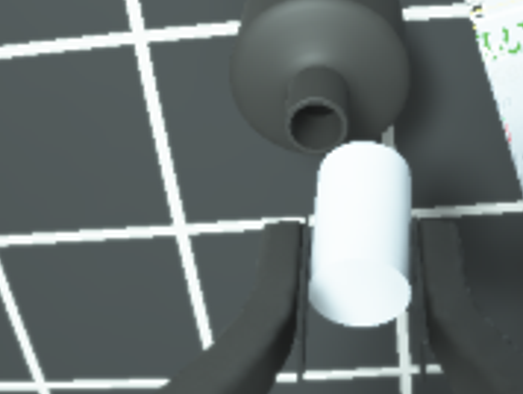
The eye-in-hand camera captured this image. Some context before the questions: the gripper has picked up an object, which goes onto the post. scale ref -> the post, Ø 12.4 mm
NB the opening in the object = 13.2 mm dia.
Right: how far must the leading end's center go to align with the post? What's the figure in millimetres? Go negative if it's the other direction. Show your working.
Leading end at [364, 176], post at [316, 127]
Gap along the axis ≈ 10.2 mm
Pushed straight on, it lands at [364, 147]
Its miss has a component of 48.5 px right
Scale that way ≈ 5.2 px/mm
Offset = 48.5 / 5.2 = 9.3 mm
Final answer: -9.3
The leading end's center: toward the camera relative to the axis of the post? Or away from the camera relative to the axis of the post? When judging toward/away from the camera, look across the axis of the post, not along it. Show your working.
Leading end at [364, 176], post at [316, 127]
Gap along the axis ≈ 10.2 mm
Pushed straight on, it lands at [364, 147]
Its miss has a component of 18.8 px away from the camera
Scale that way ≈ 4.46 px/mm
Offset = 18.8 / 4.46 = 4.2 mm
Final answer: away
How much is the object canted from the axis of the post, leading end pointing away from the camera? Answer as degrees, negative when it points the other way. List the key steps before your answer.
Leading end at [364, 176]
20 mm back along its center line: [360, 254]
If it were straight, that would be at [365, 241]
The difference has a component of 14.2 px away from the camera
At about 4.7 px/mm, that's 14.2 / 4.7 = 3.0 mm
Its tail end leans asin(3.0 / 20) = 9° that way, so its leading end points toward the camera
Final answer: -9
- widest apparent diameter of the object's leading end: 91 px
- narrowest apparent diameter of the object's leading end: 68 px
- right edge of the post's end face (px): [348, 127]
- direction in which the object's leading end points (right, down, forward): [0.04, -0.67, 0.74]
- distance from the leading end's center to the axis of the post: 10.2 mm
